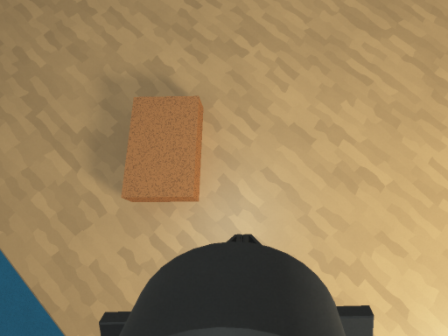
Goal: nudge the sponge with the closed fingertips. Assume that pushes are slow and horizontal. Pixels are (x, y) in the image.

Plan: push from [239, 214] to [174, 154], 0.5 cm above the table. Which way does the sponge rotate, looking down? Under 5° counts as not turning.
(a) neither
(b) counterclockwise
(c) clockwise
c
